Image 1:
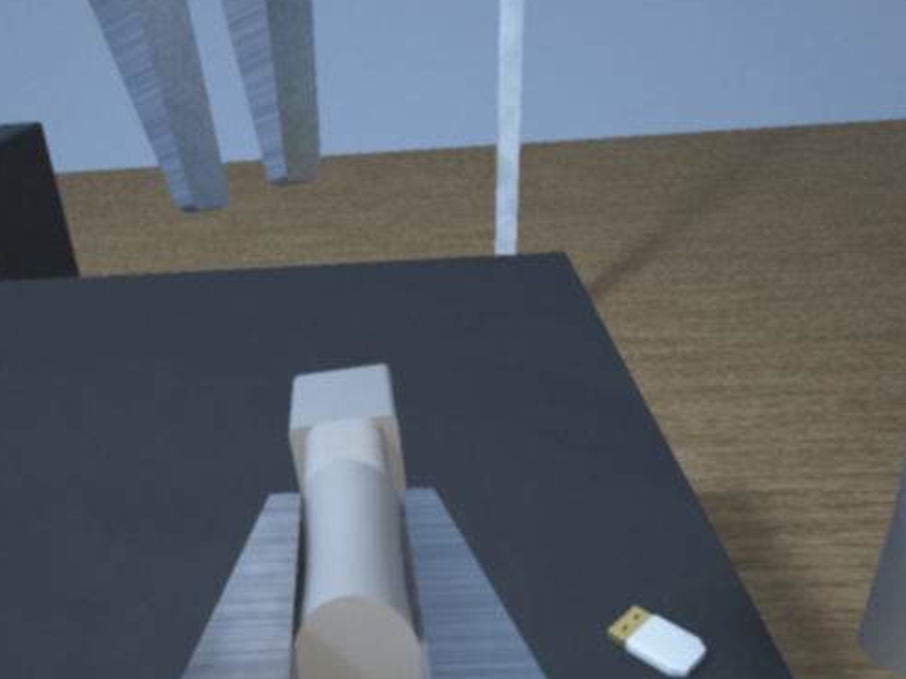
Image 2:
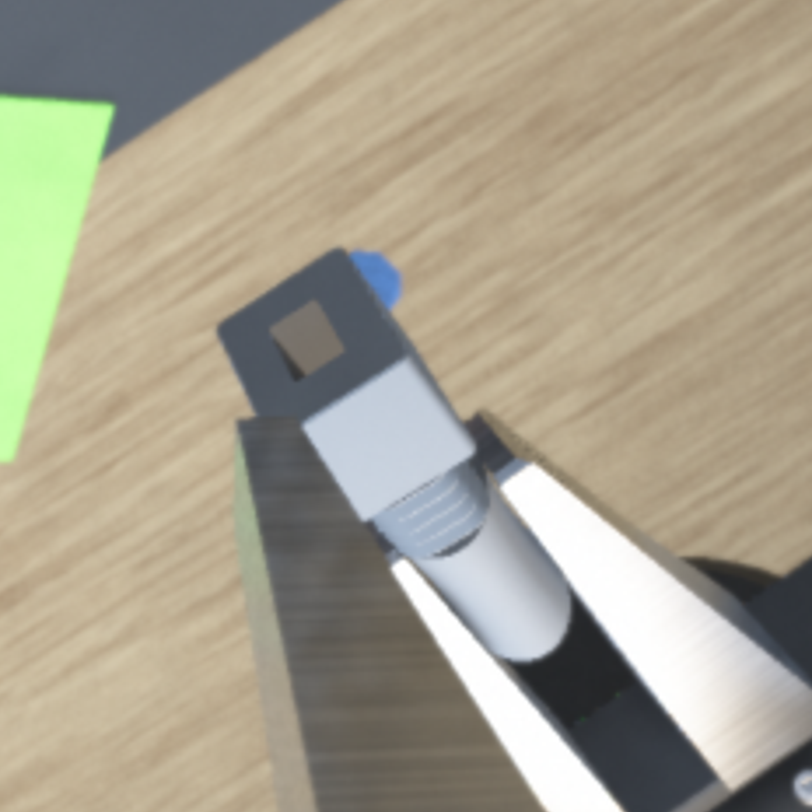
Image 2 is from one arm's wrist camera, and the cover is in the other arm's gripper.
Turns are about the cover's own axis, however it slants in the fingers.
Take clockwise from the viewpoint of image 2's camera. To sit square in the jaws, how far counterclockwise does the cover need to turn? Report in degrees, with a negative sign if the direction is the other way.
6
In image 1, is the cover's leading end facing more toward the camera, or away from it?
Away
